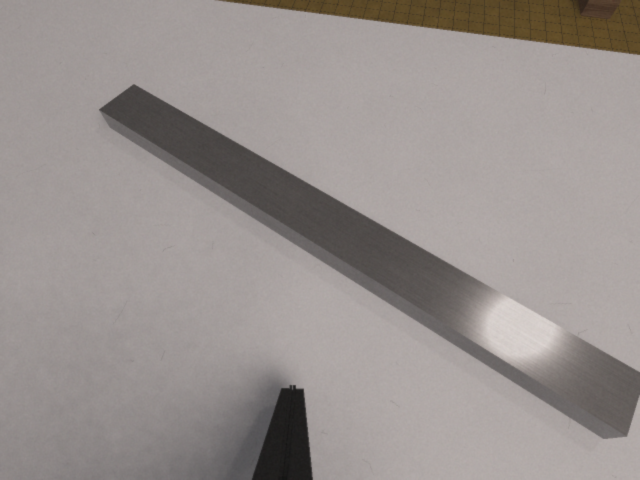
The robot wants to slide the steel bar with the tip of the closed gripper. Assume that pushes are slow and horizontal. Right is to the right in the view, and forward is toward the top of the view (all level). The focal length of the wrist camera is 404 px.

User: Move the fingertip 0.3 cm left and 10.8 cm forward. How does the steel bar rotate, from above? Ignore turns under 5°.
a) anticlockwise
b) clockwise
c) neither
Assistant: b
